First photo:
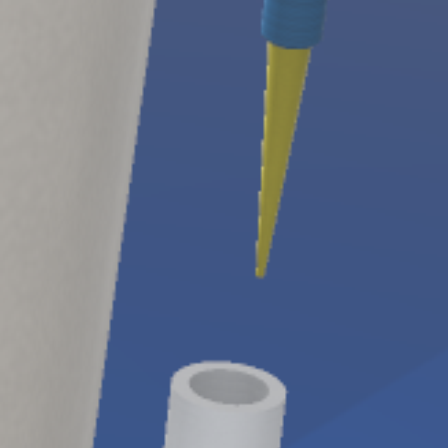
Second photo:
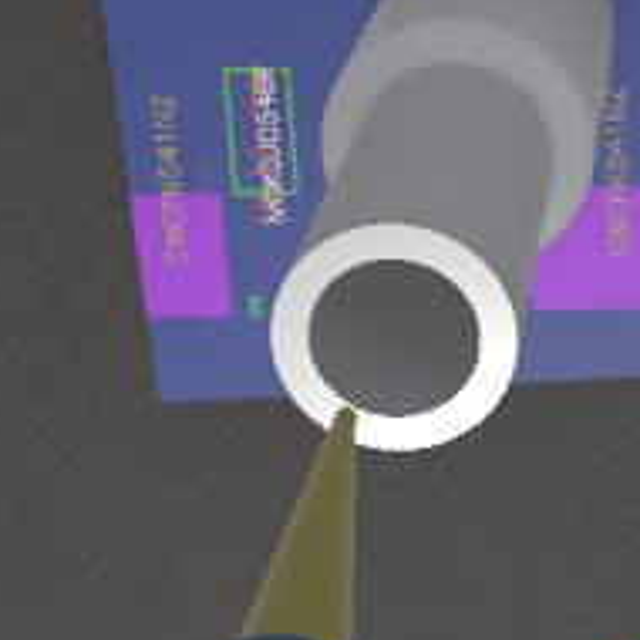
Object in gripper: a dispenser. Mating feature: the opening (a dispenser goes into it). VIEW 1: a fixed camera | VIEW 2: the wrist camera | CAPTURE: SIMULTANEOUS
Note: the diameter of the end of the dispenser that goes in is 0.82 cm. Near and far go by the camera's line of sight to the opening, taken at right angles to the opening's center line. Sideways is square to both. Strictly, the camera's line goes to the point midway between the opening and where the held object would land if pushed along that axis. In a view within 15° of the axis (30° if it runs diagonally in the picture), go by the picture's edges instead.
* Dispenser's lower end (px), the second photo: [346, 415]
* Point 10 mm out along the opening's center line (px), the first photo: [234, 340]
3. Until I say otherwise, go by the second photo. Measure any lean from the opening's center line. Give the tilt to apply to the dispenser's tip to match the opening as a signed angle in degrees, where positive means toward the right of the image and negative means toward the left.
+3°
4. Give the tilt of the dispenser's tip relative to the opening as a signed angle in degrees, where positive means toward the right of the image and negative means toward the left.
-3°
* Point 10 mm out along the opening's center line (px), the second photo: [379, 384]
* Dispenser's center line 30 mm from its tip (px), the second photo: [311, 572]
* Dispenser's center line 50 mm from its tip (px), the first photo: [290, 40]
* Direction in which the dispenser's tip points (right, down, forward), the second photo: [-0.12, -0.24, 0.96]
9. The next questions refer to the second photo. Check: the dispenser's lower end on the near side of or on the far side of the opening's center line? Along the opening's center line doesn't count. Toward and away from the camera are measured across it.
Near side
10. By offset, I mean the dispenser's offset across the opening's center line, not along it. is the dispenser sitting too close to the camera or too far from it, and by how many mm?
too close to the camera, 4 mm
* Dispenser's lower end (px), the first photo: [260, 275]
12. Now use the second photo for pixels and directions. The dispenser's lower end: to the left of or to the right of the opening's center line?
Left
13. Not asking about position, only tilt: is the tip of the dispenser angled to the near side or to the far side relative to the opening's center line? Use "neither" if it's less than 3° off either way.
Far side
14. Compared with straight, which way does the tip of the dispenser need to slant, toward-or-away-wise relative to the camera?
Toward the camera
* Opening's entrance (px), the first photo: [229, 386]
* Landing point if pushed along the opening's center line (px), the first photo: [245, 394]
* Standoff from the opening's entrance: 25 mm
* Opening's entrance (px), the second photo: [394, 338]
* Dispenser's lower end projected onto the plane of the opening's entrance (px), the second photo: [388, 297]
